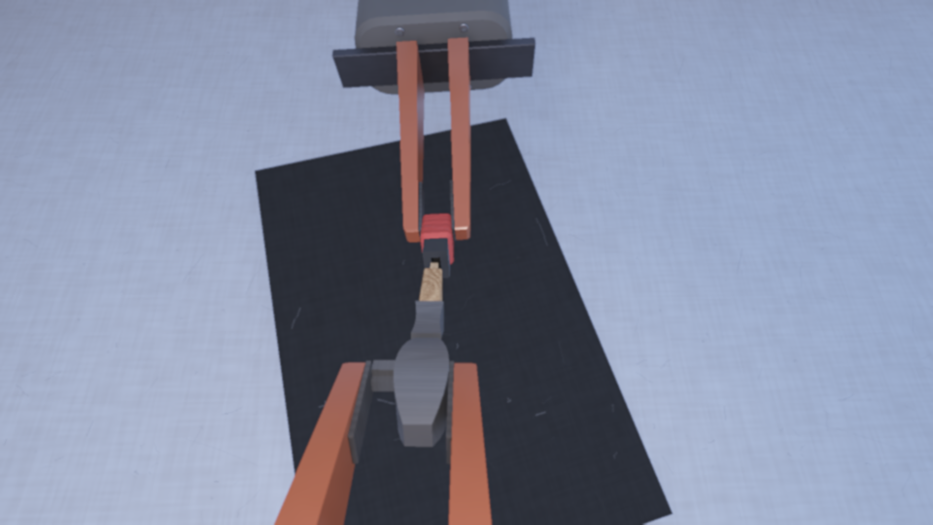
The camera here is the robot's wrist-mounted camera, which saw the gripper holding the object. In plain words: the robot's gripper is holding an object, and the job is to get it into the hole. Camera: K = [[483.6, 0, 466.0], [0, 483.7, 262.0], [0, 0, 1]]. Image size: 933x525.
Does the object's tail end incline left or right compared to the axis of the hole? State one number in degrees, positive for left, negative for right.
1
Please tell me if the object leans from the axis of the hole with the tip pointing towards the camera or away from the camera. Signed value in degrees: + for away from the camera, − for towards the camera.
5
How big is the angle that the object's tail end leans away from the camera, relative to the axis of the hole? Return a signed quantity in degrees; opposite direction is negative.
-5
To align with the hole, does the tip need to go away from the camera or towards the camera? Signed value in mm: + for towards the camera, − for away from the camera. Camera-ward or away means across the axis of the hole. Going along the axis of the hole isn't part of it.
-3.2
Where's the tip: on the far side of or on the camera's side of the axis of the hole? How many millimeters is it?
camera's side, 3.2 mm
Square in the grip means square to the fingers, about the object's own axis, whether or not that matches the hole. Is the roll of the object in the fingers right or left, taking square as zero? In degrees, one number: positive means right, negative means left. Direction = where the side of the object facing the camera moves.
0
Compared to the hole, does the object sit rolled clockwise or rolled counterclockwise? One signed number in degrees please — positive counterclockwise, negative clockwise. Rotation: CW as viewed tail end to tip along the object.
-4
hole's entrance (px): (436, 265)
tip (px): (434, 269)
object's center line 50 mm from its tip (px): (426, 354)
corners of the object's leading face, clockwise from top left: (430, 262), (438, 262), (438, 276), (431, 276)
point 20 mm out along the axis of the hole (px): (434, 295)
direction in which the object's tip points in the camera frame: [0.00, -0.53, 0.85]
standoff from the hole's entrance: 7.4 mm
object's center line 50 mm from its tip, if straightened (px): (429, 363)
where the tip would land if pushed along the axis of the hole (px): (435, 258)
